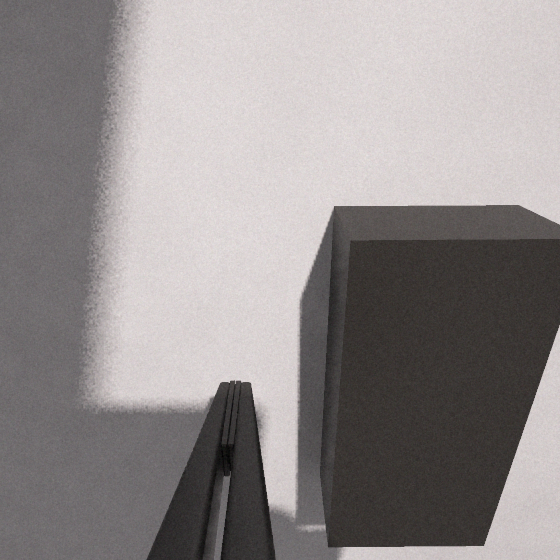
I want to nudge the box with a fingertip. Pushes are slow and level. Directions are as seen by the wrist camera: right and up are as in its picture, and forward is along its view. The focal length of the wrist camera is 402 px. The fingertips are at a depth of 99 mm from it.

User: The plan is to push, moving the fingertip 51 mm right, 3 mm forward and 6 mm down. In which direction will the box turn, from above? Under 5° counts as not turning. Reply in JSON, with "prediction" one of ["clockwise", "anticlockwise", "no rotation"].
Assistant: {"prediction": "no rotation"}

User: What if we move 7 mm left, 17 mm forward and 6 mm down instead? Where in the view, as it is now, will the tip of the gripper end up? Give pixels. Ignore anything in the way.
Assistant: (217, 397)

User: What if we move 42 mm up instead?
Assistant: (236, 223)
